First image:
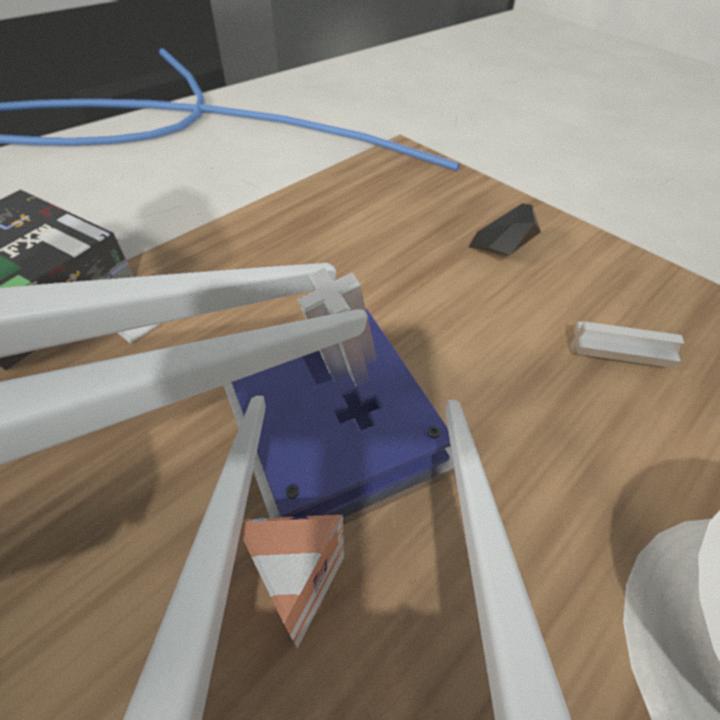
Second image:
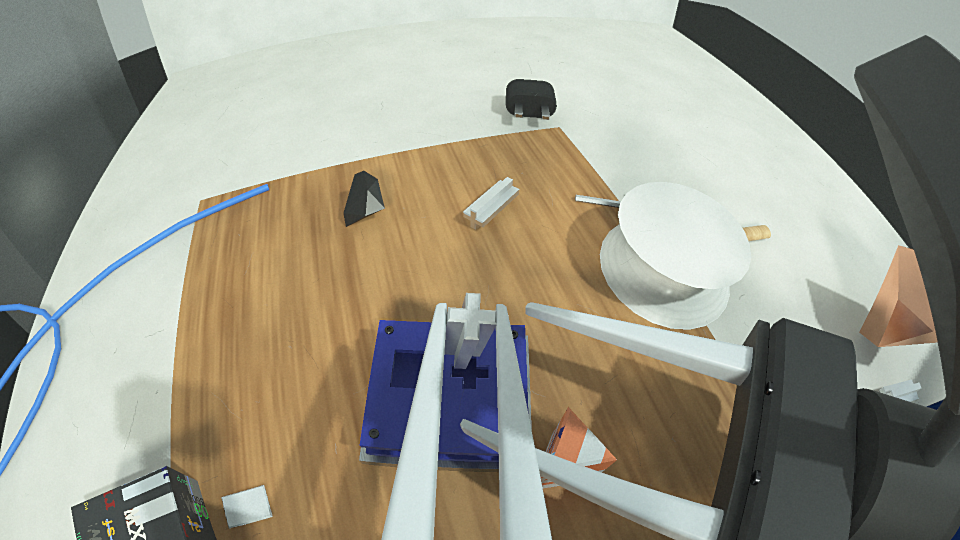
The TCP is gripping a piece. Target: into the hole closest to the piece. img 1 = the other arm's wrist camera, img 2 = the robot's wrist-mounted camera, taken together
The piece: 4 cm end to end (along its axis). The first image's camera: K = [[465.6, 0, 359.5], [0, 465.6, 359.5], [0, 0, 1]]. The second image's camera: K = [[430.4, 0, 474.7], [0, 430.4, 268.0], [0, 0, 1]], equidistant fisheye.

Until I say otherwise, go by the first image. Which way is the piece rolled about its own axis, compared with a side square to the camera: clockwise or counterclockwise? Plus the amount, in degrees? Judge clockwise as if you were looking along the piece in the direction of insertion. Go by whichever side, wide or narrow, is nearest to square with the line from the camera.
Counterclockwise, 10.3°

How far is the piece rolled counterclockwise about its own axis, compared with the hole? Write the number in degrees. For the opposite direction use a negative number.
0.9

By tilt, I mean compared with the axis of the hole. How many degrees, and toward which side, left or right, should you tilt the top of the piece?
8.7 degrees, right

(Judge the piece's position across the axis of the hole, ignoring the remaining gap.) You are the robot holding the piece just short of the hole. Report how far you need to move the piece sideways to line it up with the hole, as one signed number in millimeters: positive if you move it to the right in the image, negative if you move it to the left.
+2.0 mm

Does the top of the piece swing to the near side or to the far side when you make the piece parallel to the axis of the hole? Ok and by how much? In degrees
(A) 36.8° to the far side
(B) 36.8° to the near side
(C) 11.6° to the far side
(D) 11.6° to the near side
C

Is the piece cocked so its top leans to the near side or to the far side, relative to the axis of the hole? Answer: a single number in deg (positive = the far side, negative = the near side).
-11.6

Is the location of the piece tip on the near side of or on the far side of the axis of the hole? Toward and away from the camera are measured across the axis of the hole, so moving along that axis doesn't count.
Far side

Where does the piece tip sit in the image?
(352, 365)

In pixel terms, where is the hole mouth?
(358, 409)

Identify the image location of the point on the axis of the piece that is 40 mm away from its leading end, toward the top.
(328, 291)

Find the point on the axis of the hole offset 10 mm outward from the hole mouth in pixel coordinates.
(358, 392)

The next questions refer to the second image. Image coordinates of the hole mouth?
(470, 371)

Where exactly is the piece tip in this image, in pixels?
(460, 350)

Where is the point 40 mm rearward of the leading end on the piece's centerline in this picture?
(472, 315)

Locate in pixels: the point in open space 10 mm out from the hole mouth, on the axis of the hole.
(470, 360)

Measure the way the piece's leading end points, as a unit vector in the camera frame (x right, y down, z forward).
[-0.12, 0.44, 0.89]

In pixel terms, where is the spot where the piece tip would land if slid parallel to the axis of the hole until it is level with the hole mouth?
(460, 371)

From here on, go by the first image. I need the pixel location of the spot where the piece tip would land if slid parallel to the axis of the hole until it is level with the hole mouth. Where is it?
(352, 400)

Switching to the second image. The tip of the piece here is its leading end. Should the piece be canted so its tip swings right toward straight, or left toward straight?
Right

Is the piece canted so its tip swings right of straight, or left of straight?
Left

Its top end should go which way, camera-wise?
Away from the camera.
